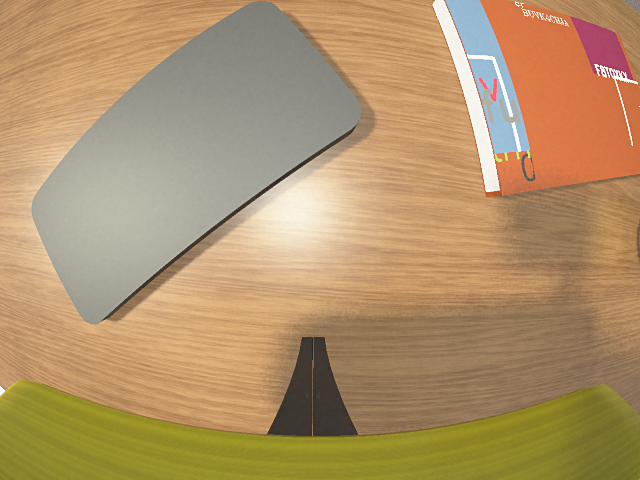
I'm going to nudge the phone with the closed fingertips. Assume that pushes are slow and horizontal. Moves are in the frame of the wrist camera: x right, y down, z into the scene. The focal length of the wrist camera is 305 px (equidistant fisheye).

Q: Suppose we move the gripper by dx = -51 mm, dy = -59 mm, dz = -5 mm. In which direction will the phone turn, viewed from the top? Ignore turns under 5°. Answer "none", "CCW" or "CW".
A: none

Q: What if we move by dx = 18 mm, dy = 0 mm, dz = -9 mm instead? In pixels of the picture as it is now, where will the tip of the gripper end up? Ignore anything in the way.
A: (363, 350)

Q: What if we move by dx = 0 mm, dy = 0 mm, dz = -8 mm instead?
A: (312, 349)

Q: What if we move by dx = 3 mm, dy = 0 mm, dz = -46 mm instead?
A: (319, 403)
